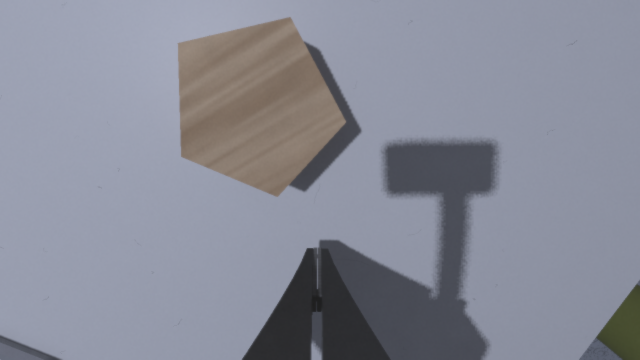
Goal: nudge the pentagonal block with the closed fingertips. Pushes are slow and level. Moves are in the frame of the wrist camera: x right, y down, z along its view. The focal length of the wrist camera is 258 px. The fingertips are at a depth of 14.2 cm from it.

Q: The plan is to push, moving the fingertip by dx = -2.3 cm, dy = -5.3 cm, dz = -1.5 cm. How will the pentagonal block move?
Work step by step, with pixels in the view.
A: The push goes from [317, 254] to [271, 155].
In the view, it goes mostly up.
The center of mass is at [262, 111].
The push's line passes left of the center of mass.
Pushing up, left of the center of mass, turns it clockwise.
Answer: It slides, and turns clockwise by about 5° (seen from above).

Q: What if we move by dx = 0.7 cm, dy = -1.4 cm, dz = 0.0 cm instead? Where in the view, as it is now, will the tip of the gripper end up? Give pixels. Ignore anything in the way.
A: [330, 229]
